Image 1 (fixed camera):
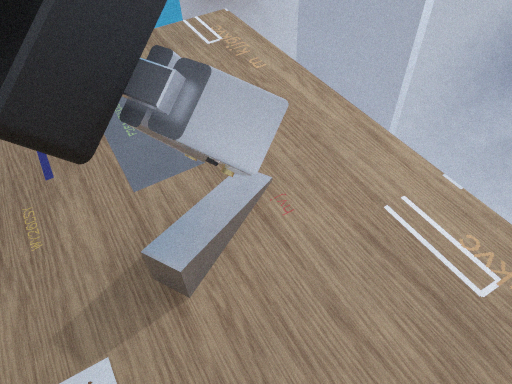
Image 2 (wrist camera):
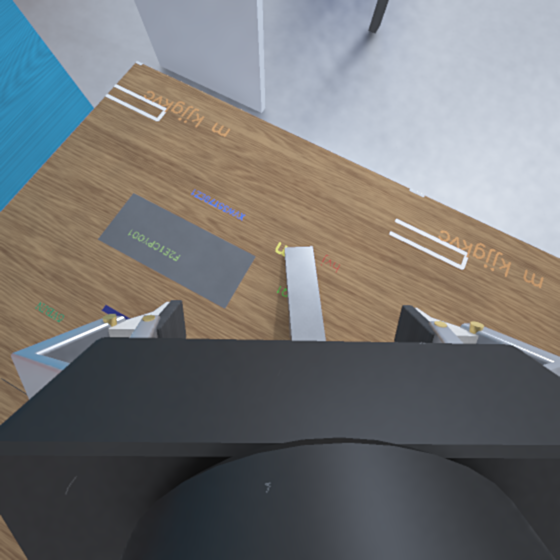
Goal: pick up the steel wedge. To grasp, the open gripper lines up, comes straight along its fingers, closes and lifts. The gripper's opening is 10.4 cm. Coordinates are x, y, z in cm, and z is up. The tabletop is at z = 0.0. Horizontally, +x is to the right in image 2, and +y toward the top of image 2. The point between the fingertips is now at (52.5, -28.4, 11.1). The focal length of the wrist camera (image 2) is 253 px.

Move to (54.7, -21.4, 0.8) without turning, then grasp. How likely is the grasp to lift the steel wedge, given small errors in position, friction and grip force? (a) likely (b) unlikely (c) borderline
c
